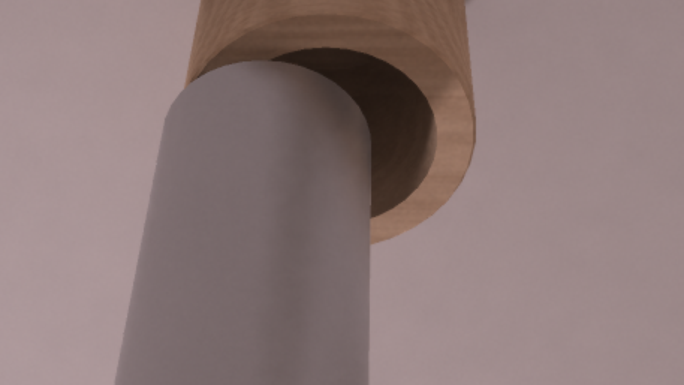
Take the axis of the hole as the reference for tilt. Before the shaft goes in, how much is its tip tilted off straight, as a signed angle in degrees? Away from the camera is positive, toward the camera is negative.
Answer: -2°

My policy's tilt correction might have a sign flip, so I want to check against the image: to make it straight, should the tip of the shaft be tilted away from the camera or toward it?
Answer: The tip should be tilted away from the camera.

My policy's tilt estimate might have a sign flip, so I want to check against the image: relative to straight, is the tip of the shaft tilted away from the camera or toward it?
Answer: The tip is tilted toward the camera.

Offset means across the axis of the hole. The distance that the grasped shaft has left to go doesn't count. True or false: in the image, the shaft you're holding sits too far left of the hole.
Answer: True
